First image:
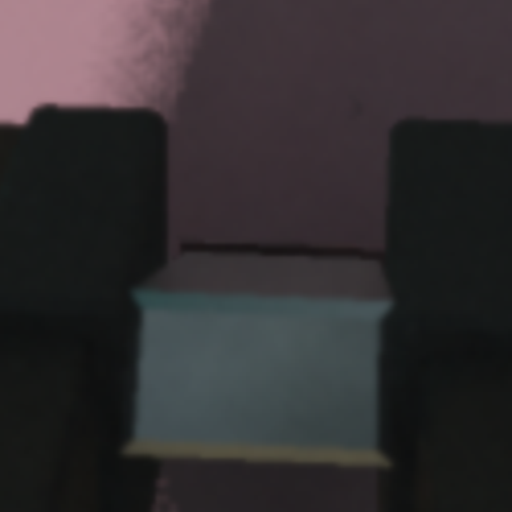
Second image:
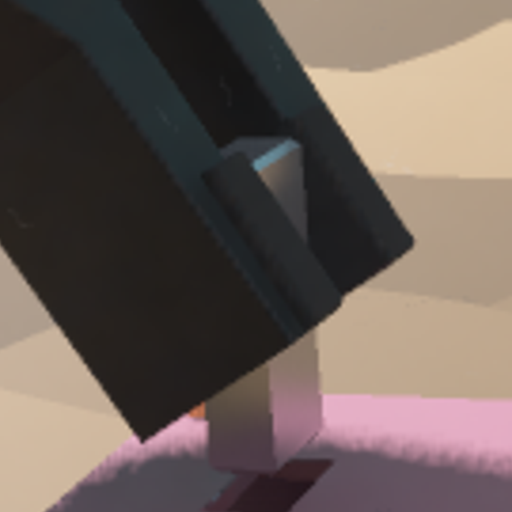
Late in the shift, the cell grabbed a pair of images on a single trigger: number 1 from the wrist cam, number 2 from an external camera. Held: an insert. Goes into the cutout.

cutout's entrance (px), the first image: [279, 312]
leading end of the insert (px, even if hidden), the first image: [279, 312]
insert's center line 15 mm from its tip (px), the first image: [270, 341]
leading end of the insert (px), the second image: [268, 454]
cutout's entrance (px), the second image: [268, 485]
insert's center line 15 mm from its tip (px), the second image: [255, 297]
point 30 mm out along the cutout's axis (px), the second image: [237, 174]
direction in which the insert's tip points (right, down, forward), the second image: [0.08, 0.99, 0.11]
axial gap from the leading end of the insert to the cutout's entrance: 3.1 mm
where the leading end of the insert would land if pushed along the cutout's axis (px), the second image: [271, 485]
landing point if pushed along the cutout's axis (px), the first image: [279, 307]

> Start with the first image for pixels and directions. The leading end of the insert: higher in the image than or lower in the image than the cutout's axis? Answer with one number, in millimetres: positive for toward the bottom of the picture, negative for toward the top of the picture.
-0.3

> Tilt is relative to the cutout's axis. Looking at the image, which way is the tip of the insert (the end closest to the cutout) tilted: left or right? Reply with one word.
right

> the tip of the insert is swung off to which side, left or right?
right

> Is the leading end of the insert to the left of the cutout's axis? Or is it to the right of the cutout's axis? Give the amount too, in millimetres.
0.0 mm

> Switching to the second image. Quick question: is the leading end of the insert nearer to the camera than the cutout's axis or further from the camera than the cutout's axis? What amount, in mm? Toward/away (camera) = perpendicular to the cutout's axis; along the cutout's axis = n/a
0.1 mm nearer

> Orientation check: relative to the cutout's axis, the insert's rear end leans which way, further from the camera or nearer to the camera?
further
